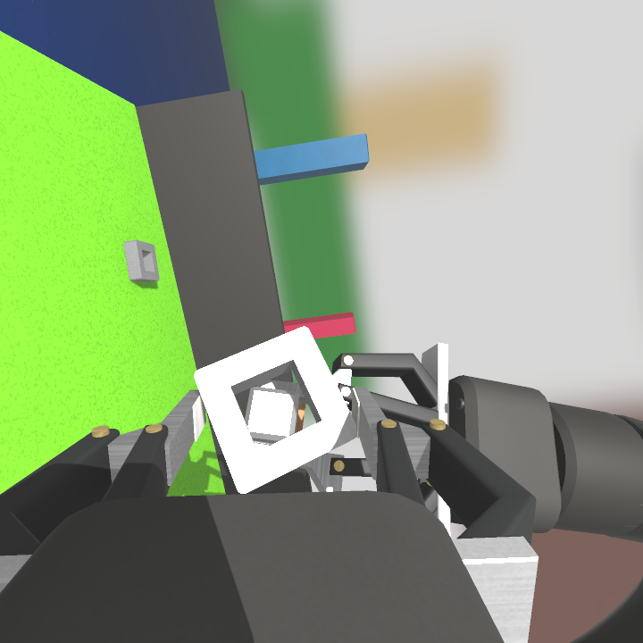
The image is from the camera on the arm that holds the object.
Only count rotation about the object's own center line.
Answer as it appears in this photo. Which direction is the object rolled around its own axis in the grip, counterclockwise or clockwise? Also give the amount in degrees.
counterclockwise, 24 degrees
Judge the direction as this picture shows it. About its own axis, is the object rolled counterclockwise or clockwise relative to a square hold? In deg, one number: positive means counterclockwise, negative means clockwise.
24
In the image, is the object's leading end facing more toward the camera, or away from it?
away
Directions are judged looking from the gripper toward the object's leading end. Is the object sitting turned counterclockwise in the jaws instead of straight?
yes
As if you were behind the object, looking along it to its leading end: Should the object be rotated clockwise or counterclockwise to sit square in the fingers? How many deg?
clockwise, 24 degrees
